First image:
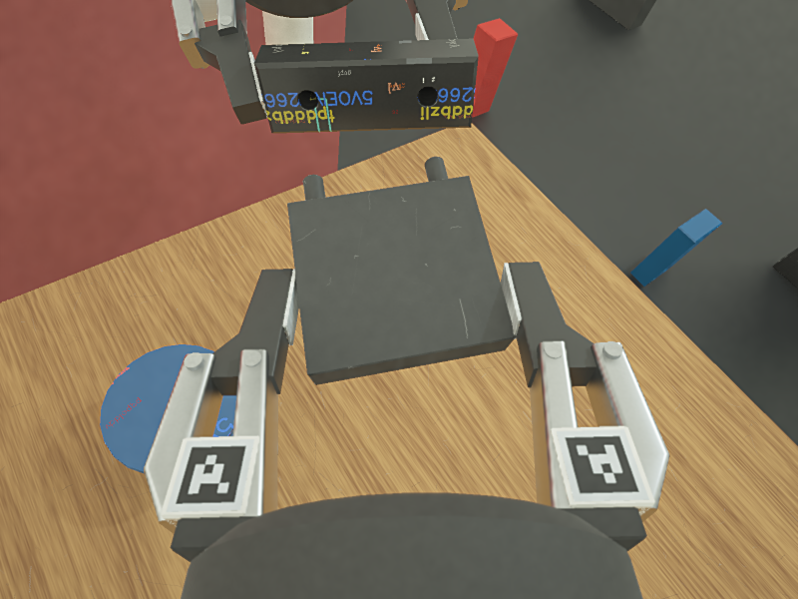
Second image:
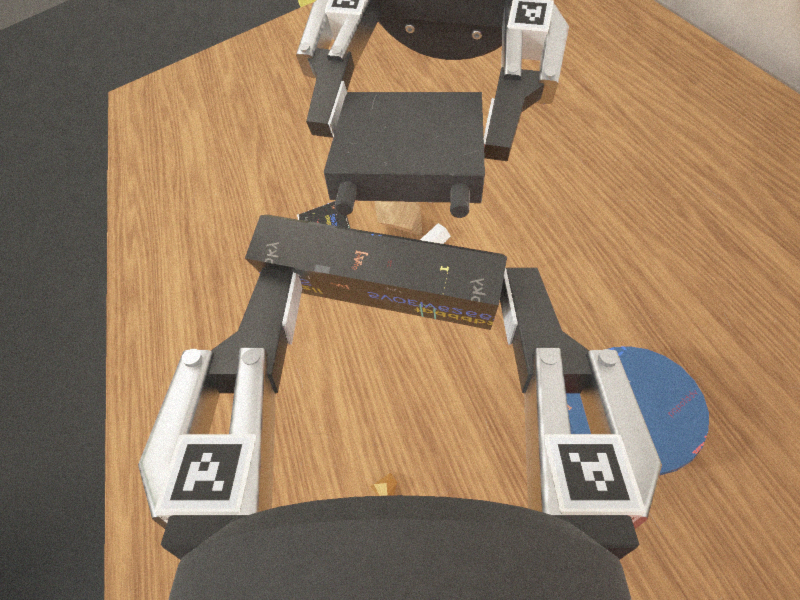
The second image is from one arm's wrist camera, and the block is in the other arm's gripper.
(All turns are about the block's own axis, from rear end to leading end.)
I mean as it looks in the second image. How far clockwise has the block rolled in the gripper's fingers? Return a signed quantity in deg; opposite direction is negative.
-2
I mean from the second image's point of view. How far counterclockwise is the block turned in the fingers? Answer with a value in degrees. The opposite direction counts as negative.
2
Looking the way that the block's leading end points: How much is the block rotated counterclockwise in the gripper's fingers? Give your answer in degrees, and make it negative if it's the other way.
-2
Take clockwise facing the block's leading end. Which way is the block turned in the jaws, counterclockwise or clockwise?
Counterclockwise
